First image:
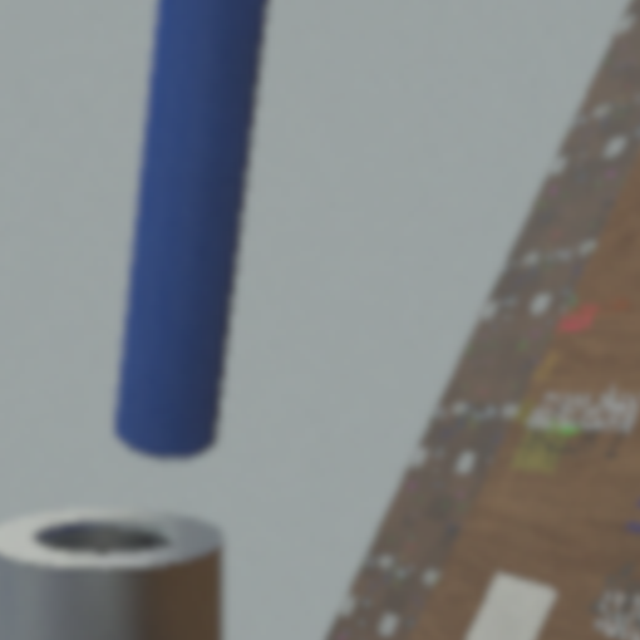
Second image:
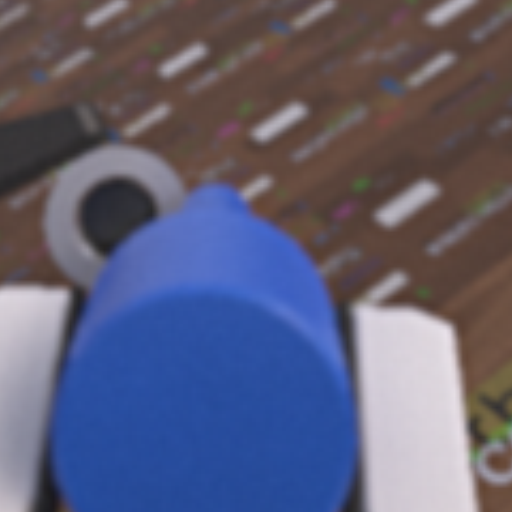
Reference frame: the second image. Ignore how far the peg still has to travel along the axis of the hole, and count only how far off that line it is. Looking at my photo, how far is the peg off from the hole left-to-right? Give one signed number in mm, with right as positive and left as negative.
+10 mm

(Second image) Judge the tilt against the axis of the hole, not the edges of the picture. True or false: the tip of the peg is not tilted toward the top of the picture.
False

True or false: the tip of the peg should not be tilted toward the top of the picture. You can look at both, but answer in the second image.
True

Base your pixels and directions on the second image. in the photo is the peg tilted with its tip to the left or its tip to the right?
right

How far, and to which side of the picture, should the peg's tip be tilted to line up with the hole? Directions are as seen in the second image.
5° to the left

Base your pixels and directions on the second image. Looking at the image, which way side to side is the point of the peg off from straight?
Right
